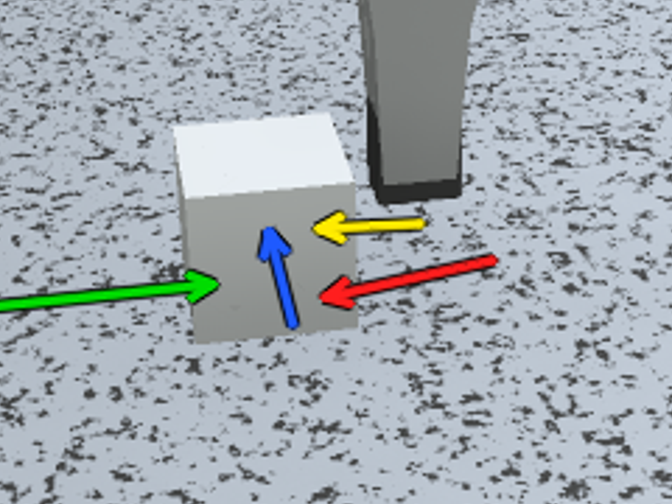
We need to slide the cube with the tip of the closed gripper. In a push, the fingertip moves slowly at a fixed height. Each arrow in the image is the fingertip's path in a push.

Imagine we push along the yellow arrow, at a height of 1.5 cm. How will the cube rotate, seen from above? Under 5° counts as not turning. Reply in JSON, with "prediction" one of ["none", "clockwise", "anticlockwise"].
{"prediction": "none"}
